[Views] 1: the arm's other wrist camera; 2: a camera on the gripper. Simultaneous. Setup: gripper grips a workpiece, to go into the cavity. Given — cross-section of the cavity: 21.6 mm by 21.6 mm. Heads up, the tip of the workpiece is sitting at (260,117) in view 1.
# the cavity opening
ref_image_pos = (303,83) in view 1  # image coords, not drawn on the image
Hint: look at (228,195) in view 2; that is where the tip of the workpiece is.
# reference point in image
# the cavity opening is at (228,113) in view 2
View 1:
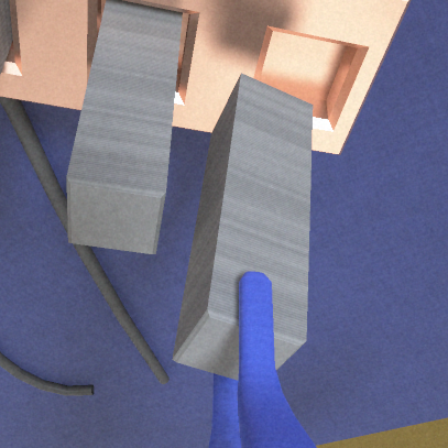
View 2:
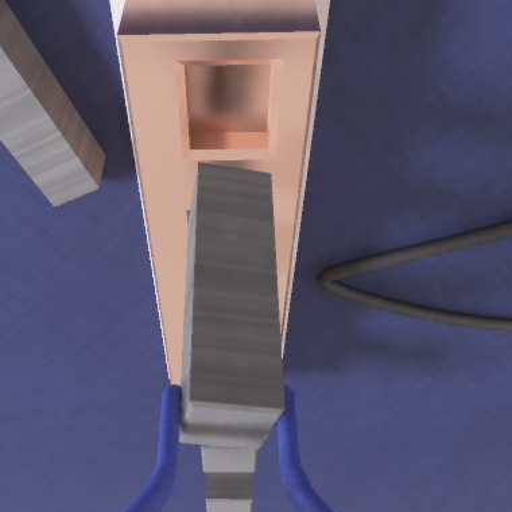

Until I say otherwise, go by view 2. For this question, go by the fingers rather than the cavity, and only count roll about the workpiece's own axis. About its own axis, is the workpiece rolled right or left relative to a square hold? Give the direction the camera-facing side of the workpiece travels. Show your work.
Across its leading end, its midline runs from (196,190) to (259,199)
Square in the fingers, that would run from (196,195) to (259,194)
So it's rolled about 11° right
Final answer: right

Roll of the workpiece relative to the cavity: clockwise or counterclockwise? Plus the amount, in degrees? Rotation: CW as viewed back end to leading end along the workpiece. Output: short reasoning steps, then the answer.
Across its leading end, its midline runs from (196,190) to (259,199)
Matched to the cavity, that would run from (196,195) to (259,194)
So it's rolled about 11° clockwise
Final answer: clockwise, 11°

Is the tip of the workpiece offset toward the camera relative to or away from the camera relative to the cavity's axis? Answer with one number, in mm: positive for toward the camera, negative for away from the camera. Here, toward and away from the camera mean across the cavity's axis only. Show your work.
View 2: leading end at (228,195), cavity at (228,113)
View 1: leading end at (260,117), cavity at (303,83)
Let g be the gap along the axis, d the offset away from view 2's camera, and s the offset to the right in view 2
s ≈ -0.3 mm
In view 2 it looks 18.4 mm out along the axis: 0.48 g + 0.88 d = 18.4
In view 1 it looks 6.1 mm out along the axis: 0.57 g - 0.31 d + 0.76 s = 6.1
Solving: g = 17.3 mm, d = 11.5 mm
Final answer: -11.5

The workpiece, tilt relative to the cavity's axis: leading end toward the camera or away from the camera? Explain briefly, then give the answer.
Leading end at (228,195)
50 mm back along its center line: (228,358)
If it were straight, that would be at (228,345)
The difference has a component of 13.2 px away from the camera
At about 3.0 px/mm, that's 13.2 / 3.0 = 4.4 mm
Its back end leans asin(4.4 / 50) = 5° that way, so its leading end points toward the camera
Final answer: toward
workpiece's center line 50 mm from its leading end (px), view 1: (243,280)
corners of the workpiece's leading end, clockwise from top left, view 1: (243,75), (308,103), (276,154), (216,130)
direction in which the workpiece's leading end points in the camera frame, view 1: [0.10, -0.82, 0.56]
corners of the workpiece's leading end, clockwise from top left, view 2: (201,162), (267,173), (251,223), (192,215)
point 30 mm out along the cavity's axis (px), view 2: (229,185)
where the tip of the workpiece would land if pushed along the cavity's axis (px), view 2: (227,156)
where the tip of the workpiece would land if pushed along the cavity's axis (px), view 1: (259,73)
